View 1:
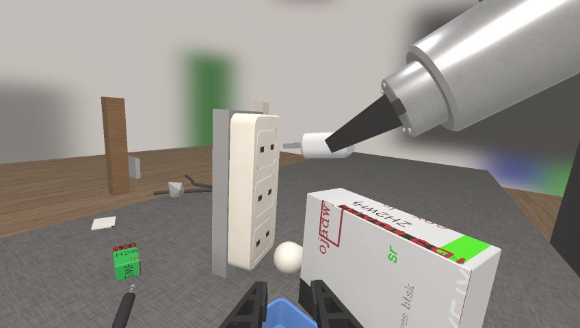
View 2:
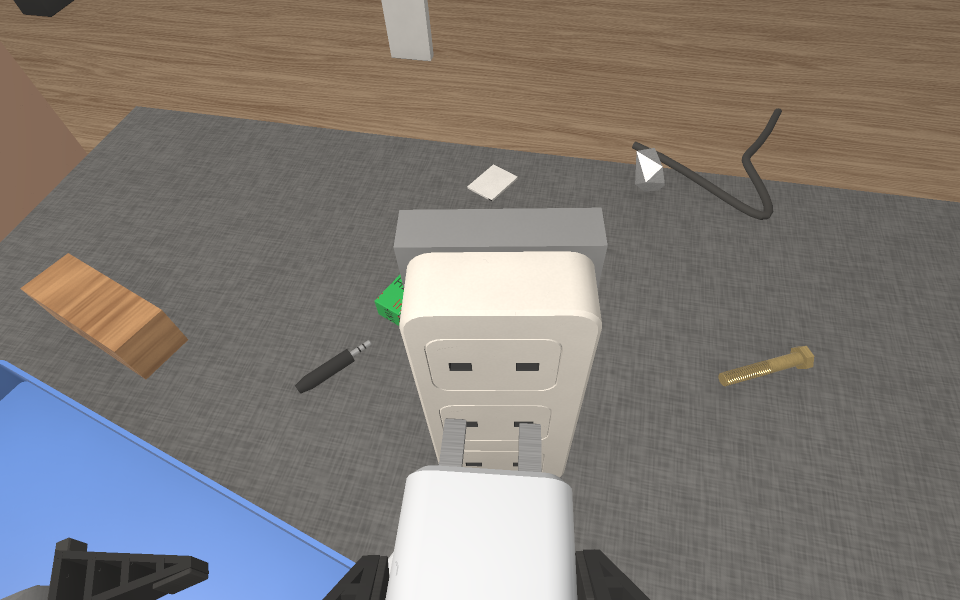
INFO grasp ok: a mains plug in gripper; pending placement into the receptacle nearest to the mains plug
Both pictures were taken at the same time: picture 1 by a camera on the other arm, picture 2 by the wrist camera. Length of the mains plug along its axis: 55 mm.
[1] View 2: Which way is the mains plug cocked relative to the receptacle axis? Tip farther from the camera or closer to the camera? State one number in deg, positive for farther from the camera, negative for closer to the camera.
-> +8
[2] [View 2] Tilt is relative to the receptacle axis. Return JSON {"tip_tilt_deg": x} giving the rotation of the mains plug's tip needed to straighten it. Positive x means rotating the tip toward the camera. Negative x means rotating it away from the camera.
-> {"tip_tilt_deg": 8}
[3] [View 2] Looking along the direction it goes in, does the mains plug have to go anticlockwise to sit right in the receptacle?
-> Yes
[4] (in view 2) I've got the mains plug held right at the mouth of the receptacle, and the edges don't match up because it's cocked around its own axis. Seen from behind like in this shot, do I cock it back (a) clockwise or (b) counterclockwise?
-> b
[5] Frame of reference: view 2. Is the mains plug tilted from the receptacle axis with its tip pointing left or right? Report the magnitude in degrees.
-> 3° right
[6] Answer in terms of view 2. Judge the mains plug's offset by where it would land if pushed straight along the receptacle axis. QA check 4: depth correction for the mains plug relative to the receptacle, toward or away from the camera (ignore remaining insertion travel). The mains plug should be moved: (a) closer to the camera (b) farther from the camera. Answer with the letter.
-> b
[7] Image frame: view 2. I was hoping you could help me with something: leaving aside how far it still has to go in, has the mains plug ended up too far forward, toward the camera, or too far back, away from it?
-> forward
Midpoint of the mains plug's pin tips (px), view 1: x=289, y=145
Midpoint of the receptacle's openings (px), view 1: x=267, y=148
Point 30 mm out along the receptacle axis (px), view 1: x=297, y=151
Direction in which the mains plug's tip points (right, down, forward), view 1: [-0.92, 0.00, 0.39]
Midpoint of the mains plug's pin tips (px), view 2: x=492, y=423
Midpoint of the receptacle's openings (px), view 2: x=493, y=367
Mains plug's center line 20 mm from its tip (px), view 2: x=488, y=488
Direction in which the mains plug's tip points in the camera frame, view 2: [0.07, -0.72, 0.69]
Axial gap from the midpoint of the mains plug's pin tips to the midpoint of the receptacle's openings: 21.9 mm
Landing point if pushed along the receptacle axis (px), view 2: x=493, y=359
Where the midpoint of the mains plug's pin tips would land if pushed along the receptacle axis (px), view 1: x=267, y=142
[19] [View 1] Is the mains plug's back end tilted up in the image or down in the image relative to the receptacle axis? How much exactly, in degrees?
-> 7° up
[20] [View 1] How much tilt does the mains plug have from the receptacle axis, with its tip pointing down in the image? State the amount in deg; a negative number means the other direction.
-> +7
